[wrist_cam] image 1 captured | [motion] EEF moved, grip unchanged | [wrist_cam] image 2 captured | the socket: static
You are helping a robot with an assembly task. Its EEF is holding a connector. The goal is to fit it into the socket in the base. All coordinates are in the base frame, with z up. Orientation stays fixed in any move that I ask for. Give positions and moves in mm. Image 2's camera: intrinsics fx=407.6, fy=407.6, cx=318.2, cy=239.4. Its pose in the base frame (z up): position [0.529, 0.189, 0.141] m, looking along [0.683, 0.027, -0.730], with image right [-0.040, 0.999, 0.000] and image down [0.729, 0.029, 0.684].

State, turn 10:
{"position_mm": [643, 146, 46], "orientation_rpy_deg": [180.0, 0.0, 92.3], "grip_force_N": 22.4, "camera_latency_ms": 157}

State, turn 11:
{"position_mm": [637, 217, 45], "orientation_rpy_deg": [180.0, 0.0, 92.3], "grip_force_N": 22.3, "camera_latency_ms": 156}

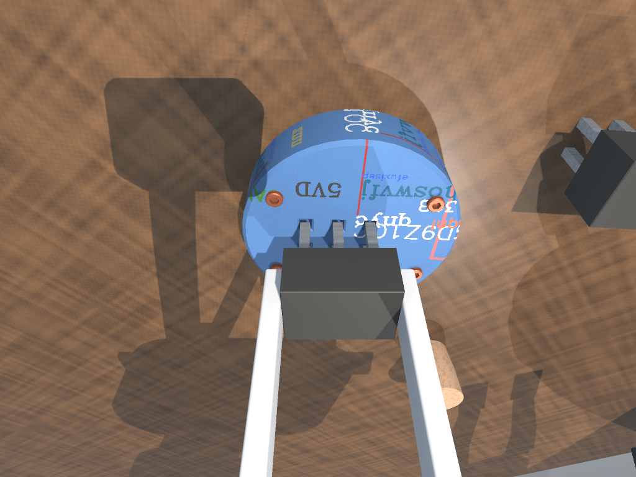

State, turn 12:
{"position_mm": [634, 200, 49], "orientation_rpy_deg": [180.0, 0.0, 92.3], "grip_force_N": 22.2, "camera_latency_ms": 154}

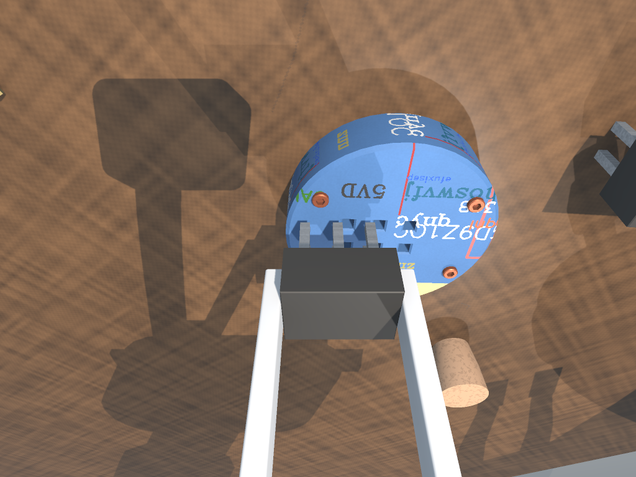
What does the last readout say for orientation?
[180.0, 0.0, 92.3]
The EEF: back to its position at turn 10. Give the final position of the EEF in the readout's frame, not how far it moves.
[643, 146, 46]
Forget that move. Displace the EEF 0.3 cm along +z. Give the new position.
[634, 200, 52]
